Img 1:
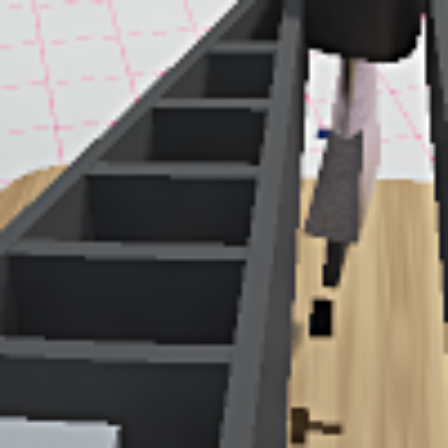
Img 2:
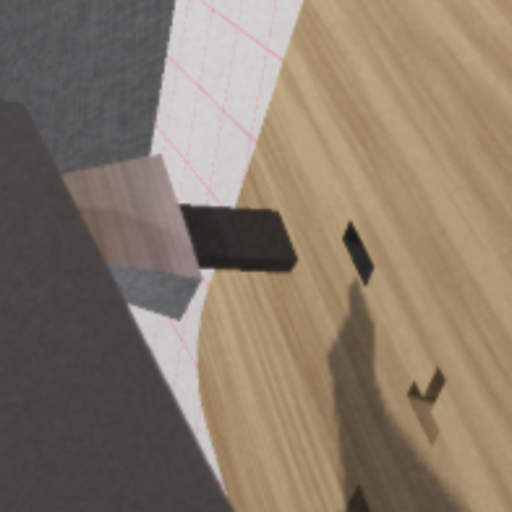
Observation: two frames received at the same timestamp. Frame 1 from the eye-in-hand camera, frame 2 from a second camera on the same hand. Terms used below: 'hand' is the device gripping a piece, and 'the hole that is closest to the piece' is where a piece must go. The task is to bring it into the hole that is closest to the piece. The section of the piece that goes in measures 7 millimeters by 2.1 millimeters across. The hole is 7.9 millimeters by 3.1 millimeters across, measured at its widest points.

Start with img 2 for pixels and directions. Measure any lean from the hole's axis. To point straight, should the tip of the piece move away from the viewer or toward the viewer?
toward

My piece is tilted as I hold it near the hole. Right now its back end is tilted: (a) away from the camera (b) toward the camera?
b

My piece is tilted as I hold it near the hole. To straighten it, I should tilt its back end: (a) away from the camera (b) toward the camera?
a

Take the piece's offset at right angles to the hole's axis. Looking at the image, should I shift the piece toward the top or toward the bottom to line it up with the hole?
Shift it toward the bottom of the image.

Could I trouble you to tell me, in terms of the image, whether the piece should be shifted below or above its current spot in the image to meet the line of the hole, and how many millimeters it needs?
Below, 0.6 mm

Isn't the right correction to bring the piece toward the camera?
No

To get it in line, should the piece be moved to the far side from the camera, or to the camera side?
To the far side from the camera, 1.4 mm.

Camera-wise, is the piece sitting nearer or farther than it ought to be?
nearer

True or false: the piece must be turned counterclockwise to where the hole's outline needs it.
True

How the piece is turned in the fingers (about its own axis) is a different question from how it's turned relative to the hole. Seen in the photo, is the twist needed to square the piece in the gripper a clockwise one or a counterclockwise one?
It's a counterclockwise twist.

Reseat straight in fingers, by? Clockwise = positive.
-10°
